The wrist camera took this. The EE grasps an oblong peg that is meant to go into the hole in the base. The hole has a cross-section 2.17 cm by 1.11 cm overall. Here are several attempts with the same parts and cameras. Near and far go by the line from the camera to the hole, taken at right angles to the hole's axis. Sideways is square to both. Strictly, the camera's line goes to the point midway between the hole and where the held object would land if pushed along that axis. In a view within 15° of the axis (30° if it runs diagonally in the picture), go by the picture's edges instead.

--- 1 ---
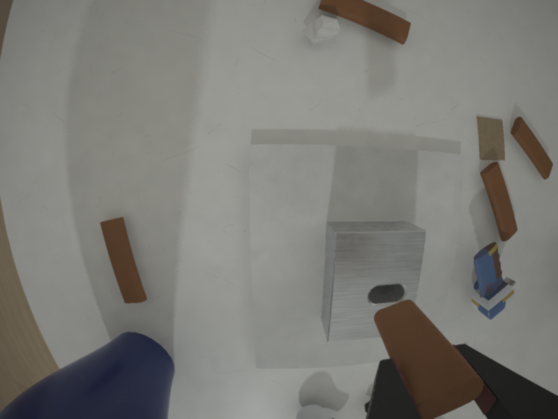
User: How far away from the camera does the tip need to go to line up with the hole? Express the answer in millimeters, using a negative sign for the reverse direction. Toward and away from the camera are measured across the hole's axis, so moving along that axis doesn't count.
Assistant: 12

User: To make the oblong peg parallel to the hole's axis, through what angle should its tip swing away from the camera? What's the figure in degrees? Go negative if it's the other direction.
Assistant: -12

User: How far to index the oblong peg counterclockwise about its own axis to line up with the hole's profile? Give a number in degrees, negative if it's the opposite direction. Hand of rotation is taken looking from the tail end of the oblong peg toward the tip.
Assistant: -20

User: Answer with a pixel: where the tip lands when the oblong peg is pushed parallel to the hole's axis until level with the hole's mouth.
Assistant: [372, 284]

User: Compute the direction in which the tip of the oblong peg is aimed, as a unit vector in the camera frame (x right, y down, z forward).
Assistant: [0.15, -0.02, 0.99]

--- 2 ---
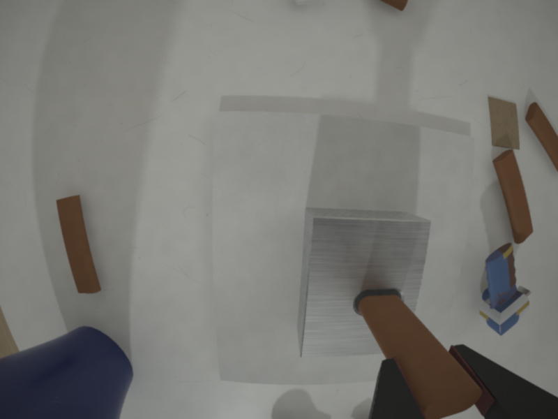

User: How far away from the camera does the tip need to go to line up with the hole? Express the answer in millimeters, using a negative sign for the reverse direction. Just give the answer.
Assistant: 0

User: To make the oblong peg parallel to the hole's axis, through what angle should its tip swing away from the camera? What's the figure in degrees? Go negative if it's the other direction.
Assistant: 0

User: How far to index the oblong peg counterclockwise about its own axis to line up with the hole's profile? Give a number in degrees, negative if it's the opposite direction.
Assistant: 0

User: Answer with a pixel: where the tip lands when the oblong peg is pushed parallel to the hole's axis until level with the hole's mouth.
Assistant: [378, 302]

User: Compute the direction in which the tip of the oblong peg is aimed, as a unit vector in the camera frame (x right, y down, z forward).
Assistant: [0.00, -0.14, 0.99]
